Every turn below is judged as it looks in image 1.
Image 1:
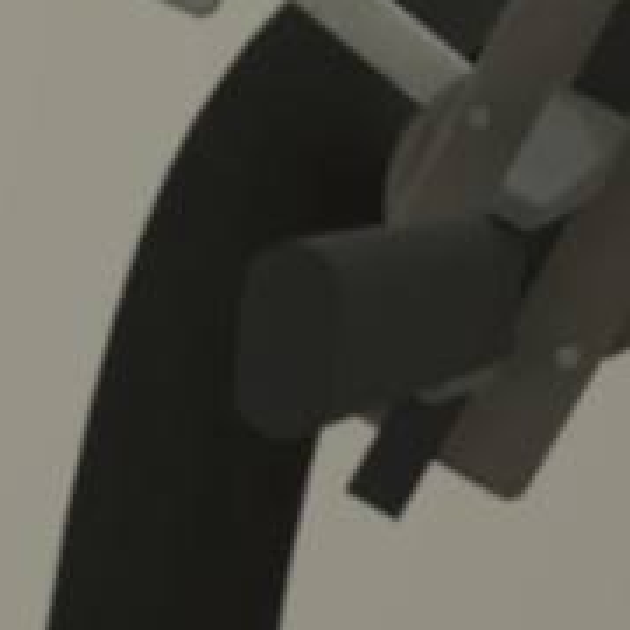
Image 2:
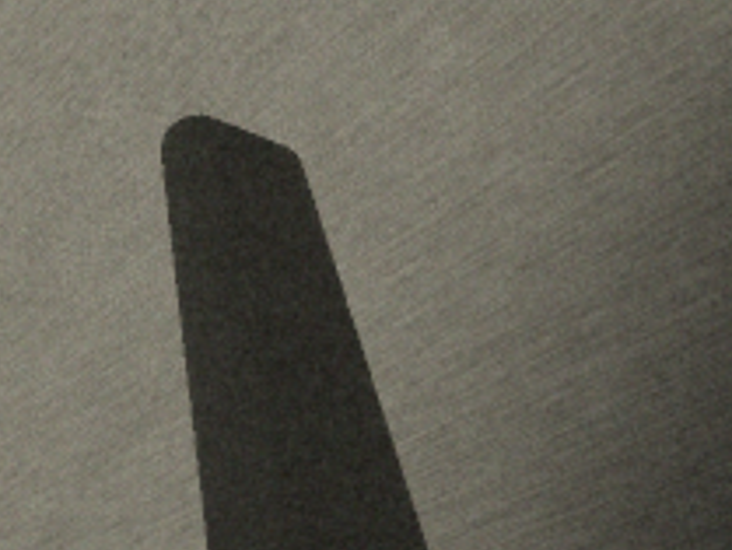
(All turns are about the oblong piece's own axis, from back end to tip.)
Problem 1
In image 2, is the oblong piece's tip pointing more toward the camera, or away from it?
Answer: Away
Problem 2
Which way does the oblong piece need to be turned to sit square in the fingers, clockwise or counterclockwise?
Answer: Clockwise
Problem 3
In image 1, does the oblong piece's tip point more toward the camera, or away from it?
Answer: Toward
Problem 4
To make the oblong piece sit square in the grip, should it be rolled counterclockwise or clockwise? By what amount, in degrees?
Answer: Clockwise, 23°
